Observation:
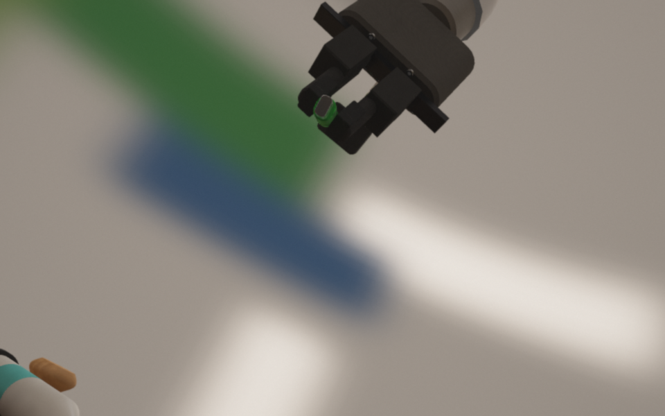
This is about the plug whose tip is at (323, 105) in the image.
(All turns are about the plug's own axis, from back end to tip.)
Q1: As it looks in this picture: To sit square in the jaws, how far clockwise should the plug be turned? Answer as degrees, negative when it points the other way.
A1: 16
